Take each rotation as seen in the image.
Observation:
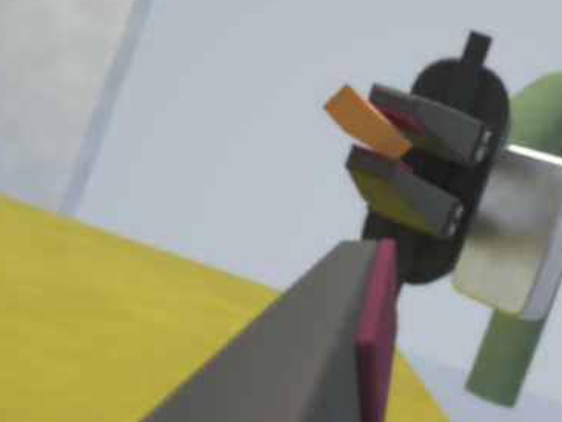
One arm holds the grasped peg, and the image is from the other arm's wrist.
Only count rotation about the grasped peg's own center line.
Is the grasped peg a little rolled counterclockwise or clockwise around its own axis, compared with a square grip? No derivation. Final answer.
clockwise
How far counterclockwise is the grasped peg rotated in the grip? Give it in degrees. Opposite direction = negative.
-28
